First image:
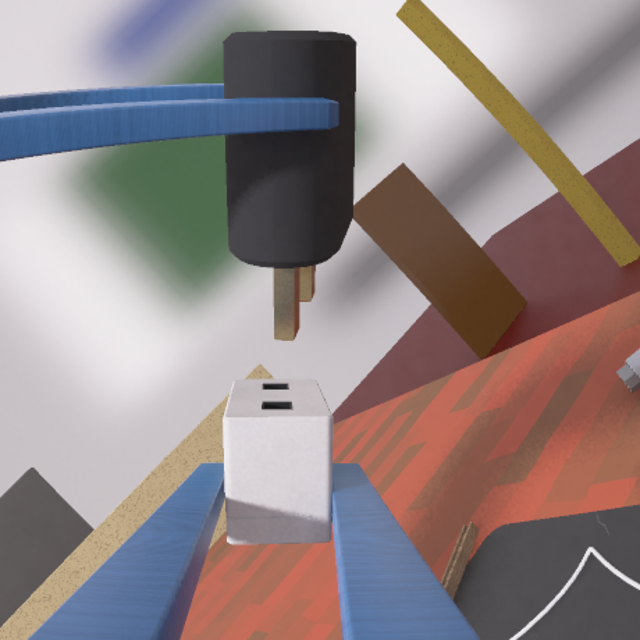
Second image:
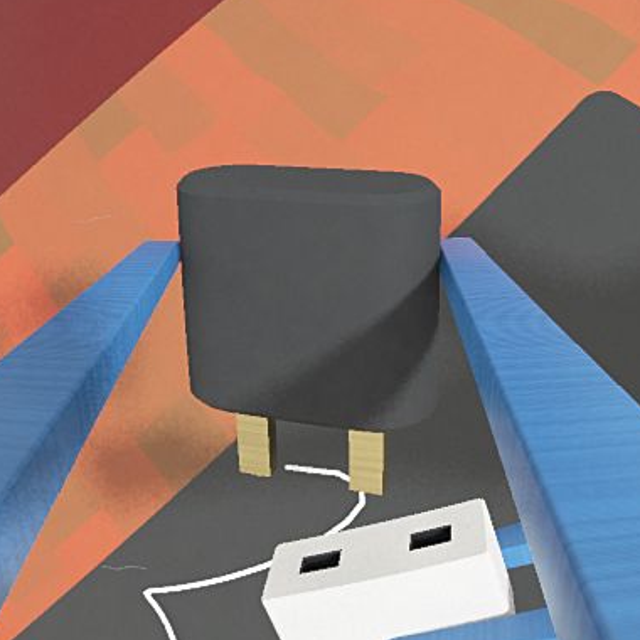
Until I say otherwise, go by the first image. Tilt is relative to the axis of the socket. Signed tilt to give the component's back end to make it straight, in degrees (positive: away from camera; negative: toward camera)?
+18°

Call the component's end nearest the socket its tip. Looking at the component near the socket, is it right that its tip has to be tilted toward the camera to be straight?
Yes

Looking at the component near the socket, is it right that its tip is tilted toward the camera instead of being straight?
No

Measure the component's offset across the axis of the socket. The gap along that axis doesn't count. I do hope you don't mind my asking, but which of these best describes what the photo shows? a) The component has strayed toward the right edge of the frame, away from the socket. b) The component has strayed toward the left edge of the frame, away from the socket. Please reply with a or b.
a

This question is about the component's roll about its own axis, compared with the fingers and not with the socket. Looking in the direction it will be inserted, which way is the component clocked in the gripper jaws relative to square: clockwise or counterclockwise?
Clockwise

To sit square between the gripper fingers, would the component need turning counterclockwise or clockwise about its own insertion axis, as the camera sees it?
Counterclockwise

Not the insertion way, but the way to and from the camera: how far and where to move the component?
7.7 mm closer to the camera

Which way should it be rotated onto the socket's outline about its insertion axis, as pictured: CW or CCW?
CCW
